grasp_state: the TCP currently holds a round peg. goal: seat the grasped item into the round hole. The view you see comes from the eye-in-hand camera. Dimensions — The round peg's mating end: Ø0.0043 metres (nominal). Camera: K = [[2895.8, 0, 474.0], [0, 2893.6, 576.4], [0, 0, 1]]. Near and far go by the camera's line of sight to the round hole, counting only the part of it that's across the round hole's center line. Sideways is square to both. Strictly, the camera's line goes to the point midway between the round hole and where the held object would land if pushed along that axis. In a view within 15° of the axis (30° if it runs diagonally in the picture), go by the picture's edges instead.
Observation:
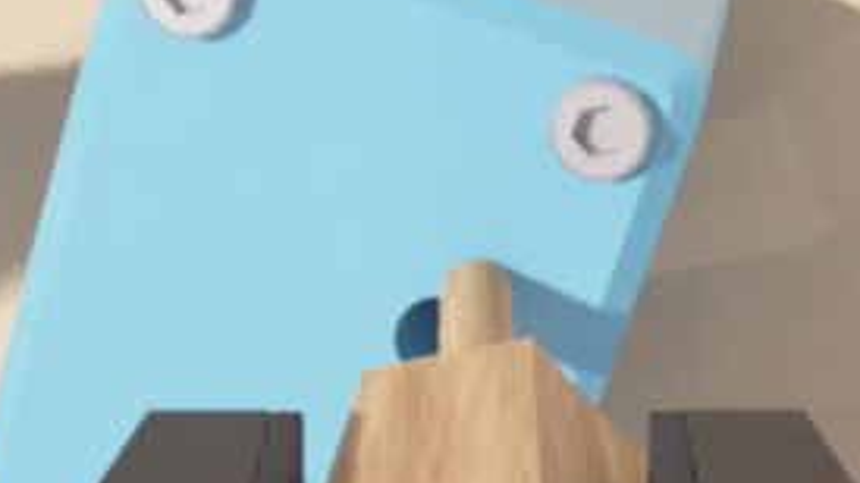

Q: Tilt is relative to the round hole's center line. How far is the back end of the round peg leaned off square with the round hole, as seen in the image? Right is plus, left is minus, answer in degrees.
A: 7°
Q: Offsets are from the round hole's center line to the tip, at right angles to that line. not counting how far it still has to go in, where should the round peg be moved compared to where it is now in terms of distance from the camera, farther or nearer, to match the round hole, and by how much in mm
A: farther, 4.1 mm
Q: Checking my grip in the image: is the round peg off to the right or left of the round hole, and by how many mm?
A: Right, 0.7 mm
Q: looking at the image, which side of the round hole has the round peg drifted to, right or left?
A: right
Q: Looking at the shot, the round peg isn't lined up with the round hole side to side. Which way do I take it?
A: Left
